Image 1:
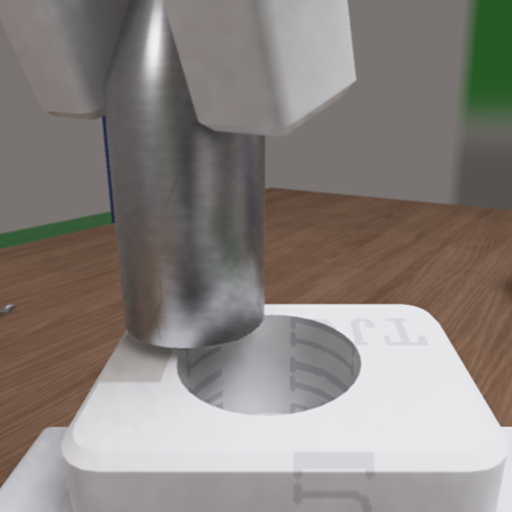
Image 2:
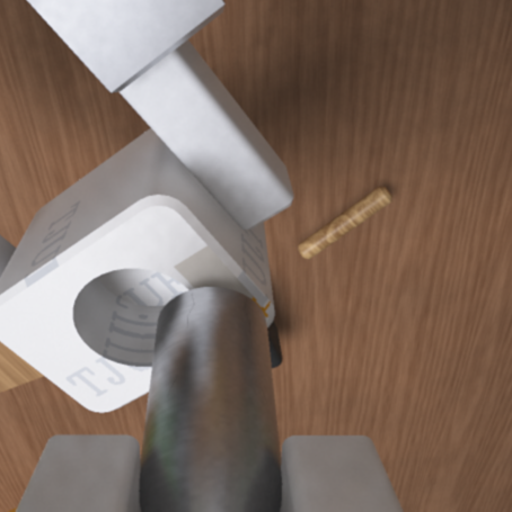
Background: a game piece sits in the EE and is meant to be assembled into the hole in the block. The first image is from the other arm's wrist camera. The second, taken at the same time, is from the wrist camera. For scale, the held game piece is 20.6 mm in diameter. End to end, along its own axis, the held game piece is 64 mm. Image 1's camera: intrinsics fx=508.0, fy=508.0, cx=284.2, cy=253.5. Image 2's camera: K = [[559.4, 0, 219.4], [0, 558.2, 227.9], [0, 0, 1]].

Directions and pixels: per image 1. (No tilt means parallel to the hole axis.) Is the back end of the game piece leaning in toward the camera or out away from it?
away
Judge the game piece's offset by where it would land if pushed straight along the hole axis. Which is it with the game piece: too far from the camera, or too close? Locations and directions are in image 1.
Too far from the camera, 9.8 mm.
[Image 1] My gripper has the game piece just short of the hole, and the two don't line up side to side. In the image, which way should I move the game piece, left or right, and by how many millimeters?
Right, 10.2 mm
